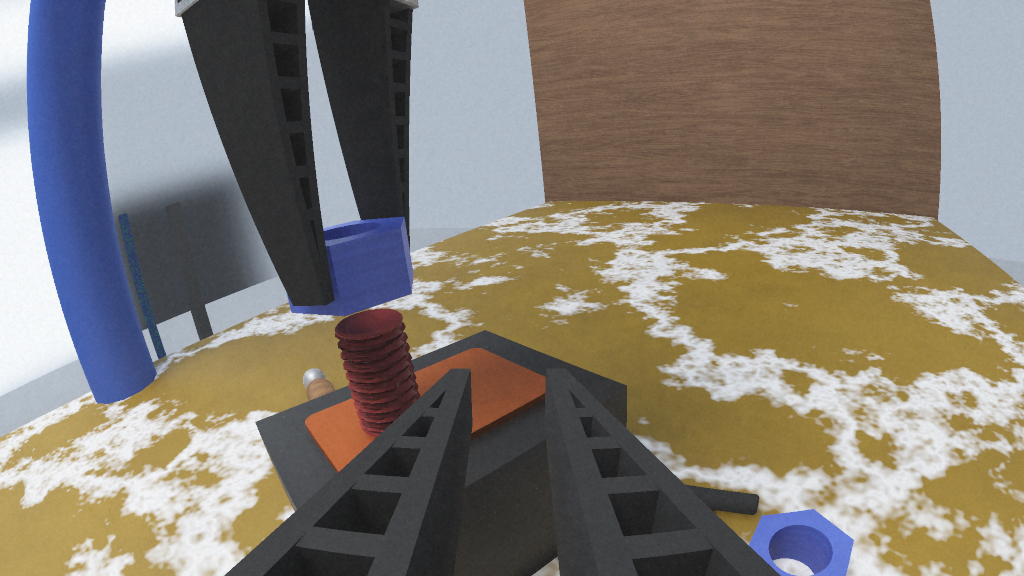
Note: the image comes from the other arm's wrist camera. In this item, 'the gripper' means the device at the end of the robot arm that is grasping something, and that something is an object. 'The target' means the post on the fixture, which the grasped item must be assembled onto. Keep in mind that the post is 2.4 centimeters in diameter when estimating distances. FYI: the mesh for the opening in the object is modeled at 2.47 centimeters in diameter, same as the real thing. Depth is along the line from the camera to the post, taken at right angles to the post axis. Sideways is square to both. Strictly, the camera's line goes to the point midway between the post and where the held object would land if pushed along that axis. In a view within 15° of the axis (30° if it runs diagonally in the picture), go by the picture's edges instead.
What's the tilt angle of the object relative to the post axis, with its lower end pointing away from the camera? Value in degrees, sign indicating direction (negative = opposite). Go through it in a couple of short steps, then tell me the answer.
If it were straight, the object would be seen about 74° from end-on
It's seen about 74° from end-on
Its back end leans 74 - 74 = 0°
Answer: 0
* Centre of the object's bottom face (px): [355, 292]
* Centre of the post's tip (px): [368, 320]
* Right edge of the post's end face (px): [399, 313]
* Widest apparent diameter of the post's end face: 65 px
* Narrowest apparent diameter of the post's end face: 22 px
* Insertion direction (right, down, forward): [0.11, 0.94, 0.31]
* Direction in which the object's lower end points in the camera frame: [0.11, 0.94, 0.31]

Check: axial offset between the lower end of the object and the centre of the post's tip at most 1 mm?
No
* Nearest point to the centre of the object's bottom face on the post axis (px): [362, 293]
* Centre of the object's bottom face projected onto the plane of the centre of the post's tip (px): [361, 320]
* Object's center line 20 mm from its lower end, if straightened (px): [343, 232]
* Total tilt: 0°
